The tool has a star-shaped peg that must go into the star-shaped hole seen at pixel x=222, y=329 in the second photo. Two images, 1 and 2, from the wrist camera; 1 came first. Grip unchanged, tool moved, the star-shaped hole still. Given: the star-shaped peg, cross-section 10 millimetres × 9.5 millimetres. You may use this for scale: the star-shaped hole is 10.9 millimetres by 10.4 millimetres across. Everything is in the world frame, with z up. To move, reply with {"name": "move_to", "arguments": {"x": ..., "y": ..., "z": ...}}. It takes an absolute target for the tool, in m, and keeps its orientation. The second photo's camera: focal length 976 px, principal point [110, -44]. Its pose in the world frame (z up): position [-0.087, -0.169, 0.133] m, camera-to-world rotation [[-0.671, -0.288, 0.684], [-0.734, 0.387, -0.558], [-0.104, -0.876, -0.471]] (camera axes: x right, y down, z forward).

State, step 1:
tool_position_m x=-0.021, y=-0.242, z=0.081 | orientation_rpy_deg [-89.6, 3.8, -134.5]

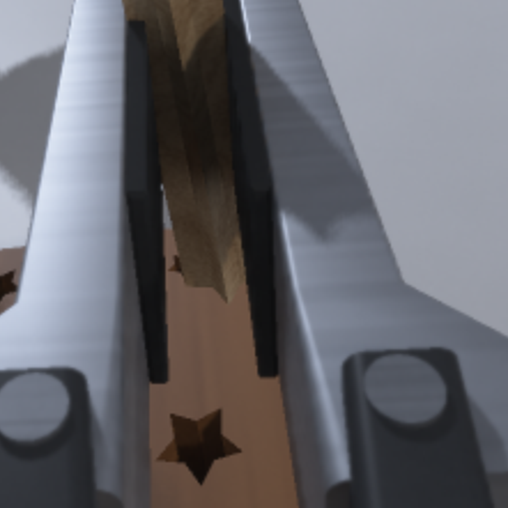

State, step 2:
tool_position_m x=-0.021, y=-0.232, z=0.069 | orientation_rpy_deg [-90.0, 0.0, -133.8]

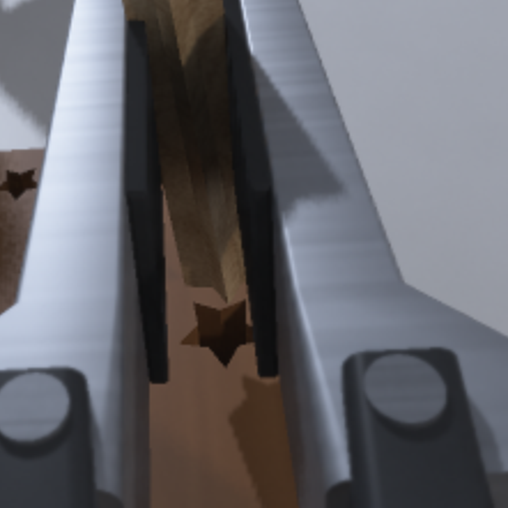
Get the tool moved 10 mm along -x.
{"name": "move_to", "arguments": {"x": -0.031, "y": -0.232, "z": 0.069}}
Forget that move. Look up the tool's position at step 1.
x=-0.021, y=-0.242, z=0.081
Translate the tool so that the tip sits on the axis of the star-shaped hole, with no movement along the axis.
{"name": "move_to", "arguments": {"x": -0.021, "y": -0.230, "z": 0.069}}
